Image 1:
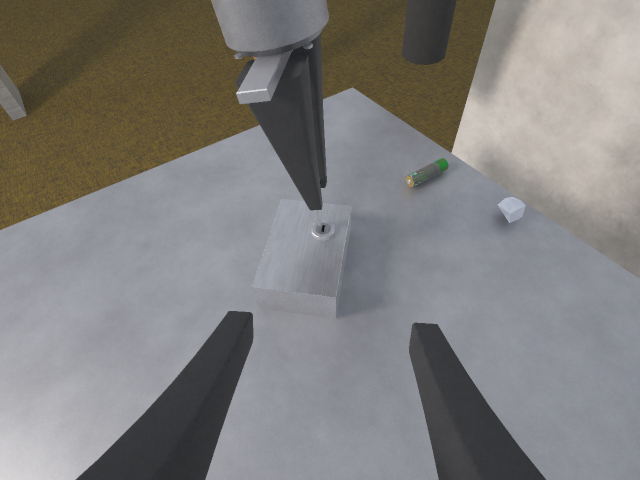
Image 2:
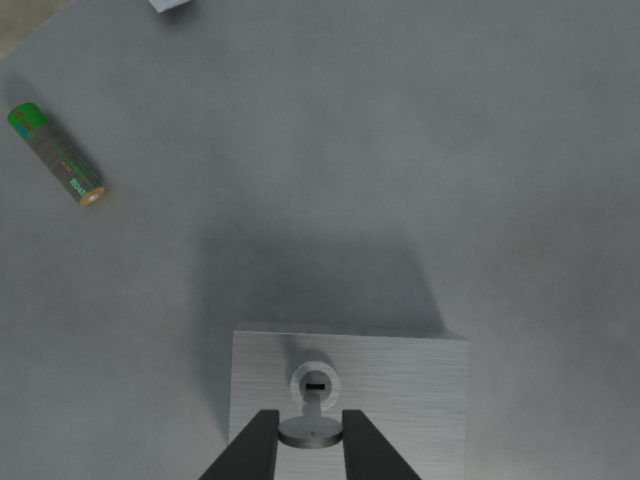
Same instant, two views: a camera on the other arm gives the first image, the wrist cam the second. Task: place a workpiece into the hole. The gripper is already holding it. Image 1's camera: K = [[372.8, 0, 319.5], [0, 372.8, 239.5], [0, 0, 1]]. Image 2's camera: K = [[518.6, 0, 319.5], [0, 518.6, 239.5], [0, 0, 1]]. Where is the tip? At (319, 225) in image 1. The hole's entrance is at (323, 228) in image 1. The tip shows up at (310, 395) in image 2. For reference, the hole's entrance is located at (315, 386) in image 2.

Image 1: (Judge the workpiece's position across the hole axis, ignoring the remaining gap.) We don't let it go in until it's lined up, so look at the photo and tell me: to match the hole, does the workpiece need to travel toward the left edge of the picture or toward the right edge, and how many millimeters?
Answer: Toward the right edge, 2.6 mm
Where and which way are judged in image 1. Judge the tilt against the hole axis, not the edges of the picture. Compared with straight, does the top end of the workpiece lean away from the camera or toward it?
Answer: away
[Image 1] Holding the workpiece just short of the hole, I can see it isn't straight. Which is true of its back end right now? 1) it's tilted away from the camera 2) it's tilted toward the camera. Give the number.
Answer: 1
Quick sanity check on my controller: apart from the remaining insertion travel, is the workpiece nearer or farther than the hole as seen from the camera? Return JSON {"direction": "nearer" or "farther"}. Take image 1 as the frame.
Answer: {"direction": "farther"}
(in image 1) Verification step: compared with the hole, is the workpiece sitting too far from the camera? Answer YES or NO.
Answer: YES
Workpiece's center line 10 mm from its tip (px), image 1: (319, 216)
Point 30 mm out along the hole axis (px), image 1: (321, 204)
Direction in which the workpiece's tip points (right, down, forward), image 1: [0.06, 0.66, 0.75]
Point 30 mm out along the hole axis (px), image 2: (319, 408)
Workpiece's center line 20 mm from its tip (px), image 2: (310, 412)
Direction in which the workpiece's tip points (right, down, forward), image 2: [-0.02, 0.00, 1.00]
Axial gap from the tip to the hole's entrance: 1.8 mm
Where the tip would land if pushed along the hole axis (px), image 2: (310, 394)
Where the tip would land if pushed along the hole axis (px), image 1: (320, 226)
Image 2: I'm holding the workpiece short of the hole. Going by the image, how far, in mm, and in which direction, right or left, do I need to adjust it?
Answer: 2.0 mm, right
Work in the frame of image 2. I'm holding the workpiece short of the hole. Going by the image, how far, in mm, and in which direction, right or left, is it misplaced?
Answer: 2.0 mm, left
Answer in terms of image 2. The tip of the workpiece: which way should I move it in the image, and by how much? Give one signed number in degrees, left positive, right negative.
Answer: 2°
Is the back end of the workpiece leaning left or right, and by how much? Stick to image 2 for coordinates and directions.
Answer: Left, 2°
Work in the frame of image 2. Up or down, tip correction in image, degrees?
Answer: Down 2°
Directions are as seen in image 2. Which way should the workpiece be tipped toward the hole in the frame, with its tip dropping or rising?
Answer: dropping
